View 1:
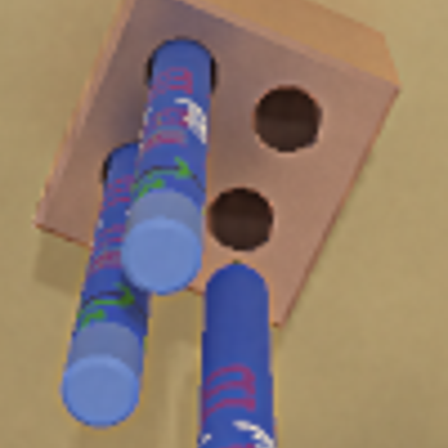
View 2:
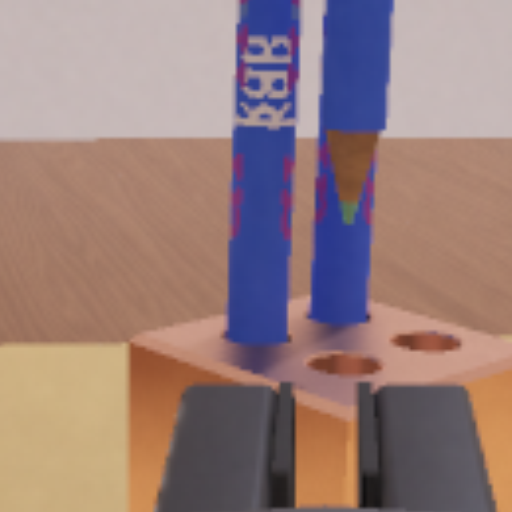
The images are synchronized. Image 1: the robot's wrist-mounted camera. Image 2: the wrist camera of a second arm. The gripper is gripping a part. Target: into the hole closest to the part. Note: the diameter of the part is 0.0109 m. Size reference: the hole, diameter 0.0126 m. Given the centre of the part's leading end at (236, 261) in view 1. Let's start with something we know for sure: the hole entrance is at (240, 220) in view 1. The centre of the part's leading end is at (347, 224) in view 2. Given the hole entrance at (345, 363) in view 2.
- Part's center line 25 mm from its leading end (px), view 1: (236, 312)
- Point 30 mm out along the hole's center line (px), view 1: (240, 274)
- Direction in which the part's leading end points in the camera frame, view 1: [0.01, -0.39, 0.92]
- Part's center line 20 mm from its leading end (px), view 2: (354, 104)
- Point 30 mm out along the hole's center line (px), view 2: (354, 188)
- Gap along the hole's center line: 23.9 mm
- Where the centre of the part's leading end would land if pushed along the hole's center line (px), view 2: (340, 362)
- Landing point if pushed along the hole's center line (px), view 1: (235, 220)

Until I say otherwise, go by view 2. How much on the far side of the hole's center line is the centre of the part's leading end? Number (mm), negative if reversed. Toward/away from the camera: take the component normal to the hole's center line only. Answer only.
0.4
